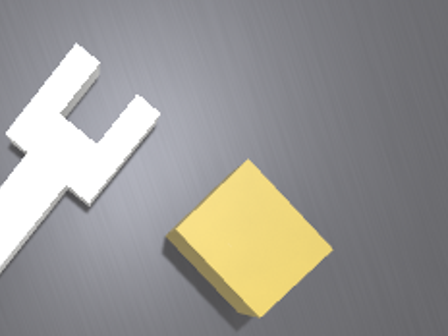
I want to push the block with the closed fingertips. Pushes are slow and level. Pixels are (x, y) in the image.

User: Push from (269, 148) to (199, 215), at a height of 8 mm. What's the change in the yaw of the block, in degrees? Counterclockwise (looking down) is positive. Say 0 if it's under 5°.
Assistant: 51
